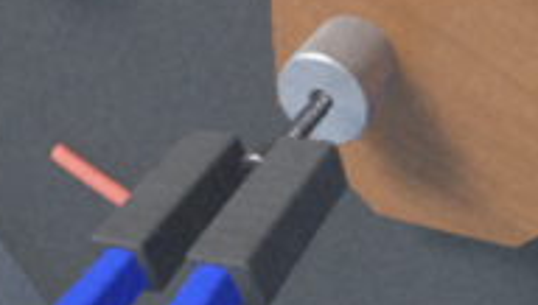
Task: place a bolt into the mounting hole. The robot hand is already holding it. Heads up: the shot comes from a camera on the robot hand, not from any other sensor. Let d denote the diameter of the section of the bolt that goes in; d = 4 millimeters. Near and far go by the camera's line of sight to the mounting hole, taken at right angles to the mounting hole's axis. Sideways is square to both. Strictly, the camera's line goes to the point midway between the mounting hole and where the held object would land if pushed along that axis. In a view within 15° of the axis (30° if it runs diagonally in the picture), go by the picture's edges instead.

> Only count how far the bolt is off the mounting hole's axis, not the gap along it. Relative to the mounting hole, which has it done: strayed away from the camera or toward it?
toward

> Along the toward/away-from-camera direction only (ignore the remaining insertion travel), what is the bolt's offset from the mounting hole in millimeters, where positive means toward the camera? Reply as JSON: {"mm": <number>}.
{"mm": 3.8}
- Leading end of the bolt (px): (324, 101)
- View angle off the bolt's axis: 40 deg
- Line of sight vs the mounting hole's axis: 43 deg

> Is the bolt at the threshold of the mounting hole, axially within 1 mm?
No
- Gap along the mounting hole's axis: 3.4 mm
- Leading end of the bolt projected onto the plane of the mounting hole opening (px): (332, 91)
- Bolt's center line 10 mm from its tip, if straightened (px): (299, 131)
